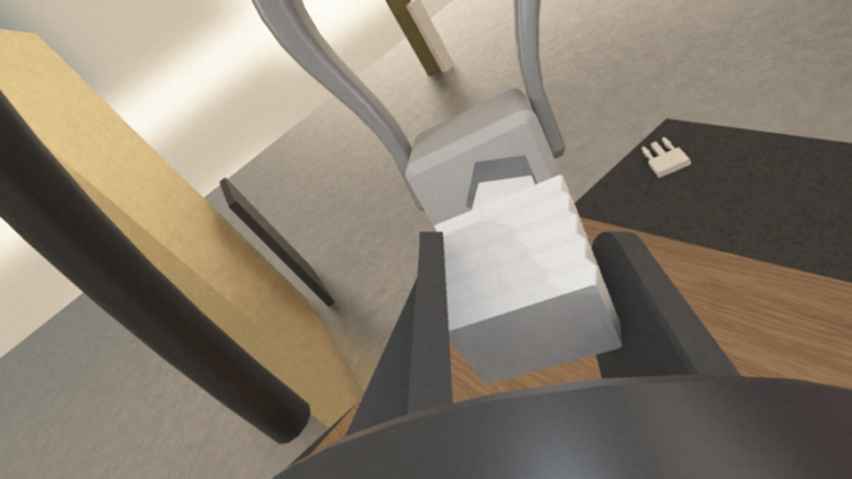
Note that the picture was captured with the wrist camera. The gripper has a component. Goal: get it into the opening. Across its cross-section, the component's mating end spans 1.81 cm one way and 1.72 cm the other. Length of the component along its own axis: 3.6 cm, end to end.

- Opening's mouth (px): x=503, y=190
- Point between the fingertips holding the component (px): x=515, y=253
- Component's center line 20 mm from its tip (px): x=519, y=270
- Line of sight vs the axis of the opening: 23°
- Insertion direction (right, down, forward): [0.07, -0.47, 0.88]
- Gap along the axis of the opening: 9.8 mm
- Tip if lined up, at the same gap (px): x=506, y=207
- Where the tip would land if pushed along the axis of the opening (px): x=503, y=189
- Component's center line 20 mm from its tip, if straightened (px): x=515, y=250
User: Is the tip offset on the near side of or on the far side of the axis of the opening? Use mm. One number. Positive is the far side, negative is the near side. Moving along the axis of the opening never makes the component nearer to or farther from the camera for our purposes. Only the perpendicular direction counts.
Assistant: -0.2
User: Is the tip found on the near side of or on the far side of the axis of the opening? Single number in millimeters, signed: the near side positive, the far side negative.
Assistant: 0.2
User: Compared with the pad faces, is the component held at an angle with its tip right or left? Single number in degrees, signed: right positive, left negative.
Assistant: 0
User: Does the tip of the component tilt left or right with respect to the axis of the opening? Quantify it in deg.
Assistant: 0°
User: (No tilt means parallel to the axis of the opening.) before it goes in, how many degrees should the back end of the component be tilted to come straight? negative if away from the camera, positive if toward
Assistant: +14°
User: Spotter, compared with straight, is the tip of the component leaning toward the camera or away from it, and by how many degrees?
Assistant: Toward the camera, 14°
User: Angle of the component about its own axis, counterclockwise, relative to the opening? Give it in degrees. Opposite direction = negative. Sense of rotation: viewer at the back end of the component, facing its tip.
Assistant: 0
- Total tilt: 14°
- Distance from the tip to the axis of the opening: 0.2 mm
